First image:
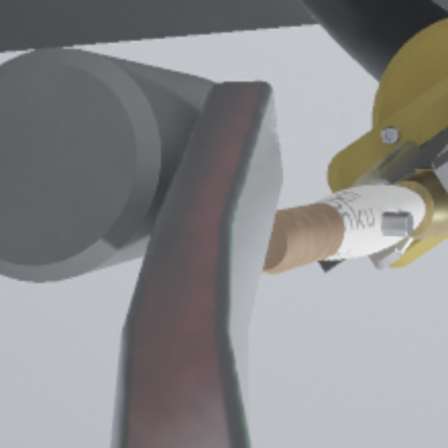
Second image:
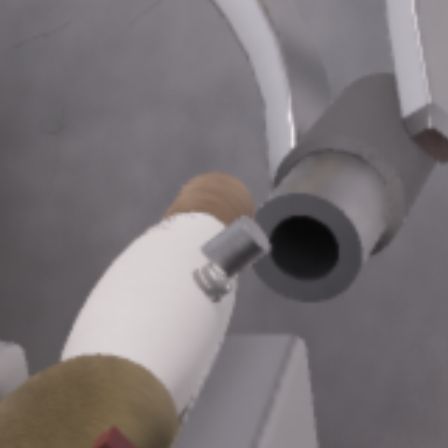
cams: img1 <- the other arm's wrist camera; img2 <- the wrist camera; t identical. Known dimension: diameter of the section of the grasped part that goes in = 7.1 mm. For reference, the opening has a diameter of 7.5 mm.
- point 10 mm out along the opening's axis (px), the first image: [246, 155]
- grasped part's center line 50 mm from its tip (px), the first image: [411, 208]
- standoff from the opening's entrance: 12 mm

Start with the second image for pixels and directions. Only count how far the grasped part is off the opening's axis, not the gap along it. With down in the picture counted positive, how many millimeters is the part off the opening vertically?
-9 mm

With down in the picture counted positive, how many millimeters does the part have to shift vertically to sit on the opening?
9 mm

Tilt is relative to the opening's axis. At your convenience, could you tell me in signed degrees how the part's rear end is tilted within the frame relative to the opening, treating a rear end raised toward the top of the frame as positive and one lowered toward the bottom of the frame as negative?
+7°
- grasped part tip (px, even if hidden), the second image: [217, 205]
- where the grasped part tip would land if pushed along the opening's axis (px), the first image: [236, 255]
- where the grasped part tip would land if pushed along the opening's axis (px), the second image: [259, 161]

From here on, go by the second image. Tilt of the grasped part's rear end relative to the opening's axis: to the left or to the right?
right
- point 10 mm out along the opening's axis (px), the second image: [274, 289]
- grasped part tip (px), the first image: [265, 244]
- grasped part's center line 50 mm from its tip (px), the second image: [95, 434]
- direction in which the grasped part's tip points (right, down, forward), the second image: [-0.11, -0.23, 0.97]
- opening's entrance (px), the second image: [303, 248]
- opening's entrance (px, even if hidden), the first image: [220, 156]
